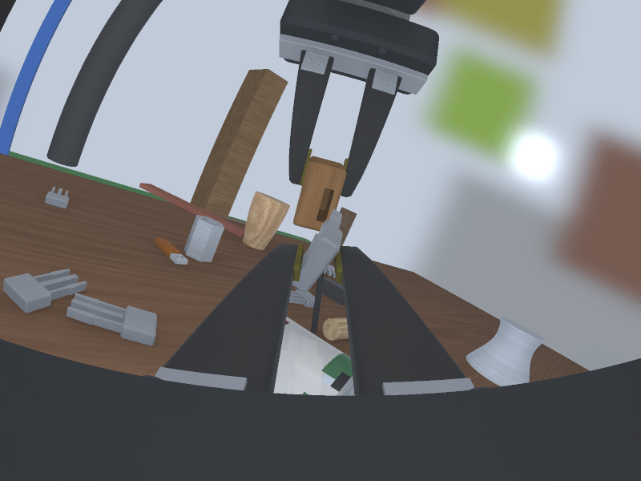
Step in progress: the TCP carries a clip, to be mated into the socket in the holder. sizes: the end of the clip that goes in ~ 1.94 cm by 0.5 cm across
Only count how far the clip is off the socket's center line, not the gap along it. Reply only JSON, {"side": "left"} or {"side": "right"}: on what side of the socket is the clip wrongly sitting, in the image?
{"side": "right"}

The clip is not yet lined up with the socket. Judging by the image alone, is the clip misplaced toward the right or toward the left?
Toward the right

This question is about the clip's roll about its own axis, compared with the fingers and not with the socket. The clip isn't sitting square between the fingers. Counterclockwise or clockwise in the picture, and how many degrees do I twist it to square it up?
Counterclockwise, 31.8°

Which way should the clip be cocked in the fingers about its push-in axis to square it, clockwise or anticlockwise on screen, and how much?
anticlockwise, 31.8°

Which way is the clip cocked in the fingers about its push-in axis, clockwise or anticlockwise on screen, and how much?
clockwise, 31.8°

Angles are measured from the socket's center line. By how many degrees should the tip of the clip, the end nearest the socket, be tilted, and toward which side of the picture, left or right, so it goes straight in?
7.2° to the left

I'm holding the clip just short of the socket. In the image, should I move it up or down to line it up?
up

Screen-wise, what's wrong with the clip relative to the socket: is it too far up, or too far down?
It's too far down on the screen.

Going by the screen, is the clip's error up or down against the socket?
The error is down on the screen.

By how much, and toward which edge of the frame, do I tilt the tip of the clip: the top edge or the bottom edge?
1.9° toward the bottom edge

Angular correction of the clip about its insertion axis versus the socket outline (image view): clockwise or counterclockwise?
counterclockwise
